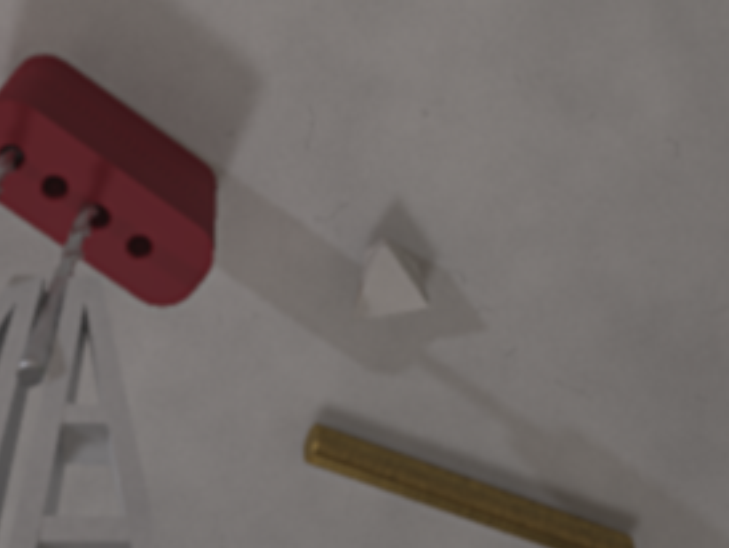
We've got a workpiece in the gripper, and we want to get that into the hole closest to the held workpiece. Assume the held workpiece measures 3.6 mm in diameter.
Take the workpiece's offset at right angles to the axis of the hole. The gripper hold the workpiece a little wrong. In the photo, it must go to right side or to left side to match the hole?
Right side

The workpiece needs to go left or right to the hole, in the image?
Right

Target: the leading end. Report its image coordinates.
x=89, y=207

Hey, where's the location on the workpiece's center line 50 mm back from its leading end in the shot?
x=36, y=357

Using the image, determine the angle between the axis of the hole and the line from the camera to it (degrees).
24 degrees

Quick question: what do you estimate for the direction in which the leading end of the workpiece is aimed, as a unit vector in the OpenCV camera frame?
[-0.03, -0.23, 0.97]

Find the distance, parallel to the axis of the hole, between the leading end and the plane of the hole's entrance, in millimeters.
0.2 mm

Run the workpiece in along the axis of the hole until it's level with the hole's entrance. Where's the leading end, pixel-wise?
x=89, y=207

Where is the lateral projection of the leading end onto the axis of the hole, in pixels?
x=97, y=218
